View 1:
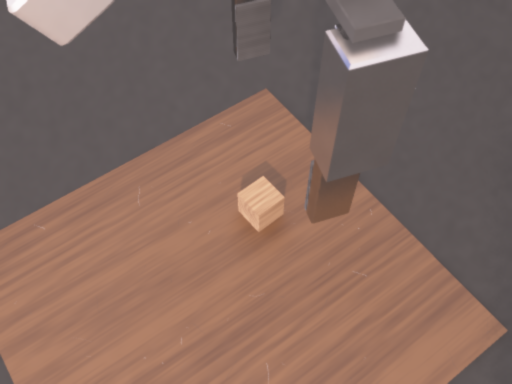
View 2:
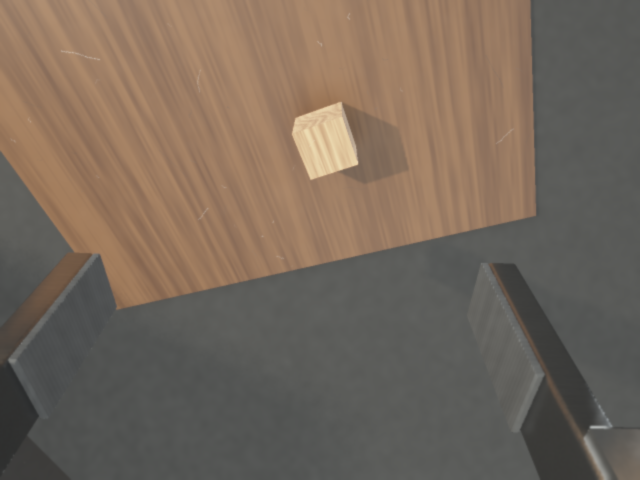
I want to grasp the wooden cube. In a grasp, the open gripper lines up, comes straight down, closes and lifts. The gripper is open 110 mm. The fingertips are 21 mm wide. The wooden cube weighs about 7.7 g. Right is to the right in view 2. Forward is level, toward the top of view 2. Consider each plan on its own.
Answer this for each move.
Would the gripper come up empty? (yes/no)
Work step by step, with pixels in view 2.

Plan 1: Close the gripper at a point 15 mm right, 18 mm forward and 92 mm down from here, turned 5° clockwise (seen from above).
Open fingertips: (217, 112) and (457, 140)
Their height above the table: 16 mm
Way in: clear.
The fingers overlap it by 7 mm from their tips.
Width at the pads: 28 mm
Once gripped, the pads press on it about 10° from head-on.
Weight: about 7.7 g
Center of mass: (325, 140), 7 mm horizontally from the middle of where it's gripped
The pads can hold that.
Answer: no

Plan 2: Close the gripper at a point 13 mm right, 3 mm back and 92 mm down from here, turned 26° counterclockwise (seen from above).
Open fingertips: (235, 211) and (444, 122)
Their height above the table: 16 mm
Way in: clear.
The fingers overlap it by 7 mm from their tips.
Width at the pads: 23 mm
Once gripped, the pads press on it head-on.
Weight: about 7.7 g
Center of mass: (325, 140), 9 mm horizontally from the middle of where it's gripped
The pads can hold that.
Answer: no

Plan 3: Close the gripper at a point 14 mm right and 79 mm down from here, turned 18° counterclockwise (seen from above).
Open fingertips: (223, 207) and (456, 142)
Their height above the table: 29 mm
Way in: clear.
Between the pads: nothing. They close 6 mm short of it.
Answer: yes

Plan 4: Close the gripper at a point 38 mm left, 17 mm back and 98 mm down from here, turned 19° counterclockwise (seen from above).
Open fingertips: (140, 218) and (334, 159)
Their height above the table: 10 mm
Way in: a finger hits the wooden cube at (335, 171).
Answer: yes

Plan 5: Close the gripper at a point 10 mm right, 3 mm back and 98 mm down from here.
Open fingertips: (216, 162) and (438, 167)
Their height above the table: 10 mm
Way in: clear.
The fingers overlap it by 13 mm from their tips.
Width at the pads: 25 mm
Once gripped, the pads press on it about 10° from head-on.
Weight: about 7.7 g
Center of mass: (325, 140), 9 mm horizontally from the middle of where it's gripped
The pads can hold that.
Answer: no
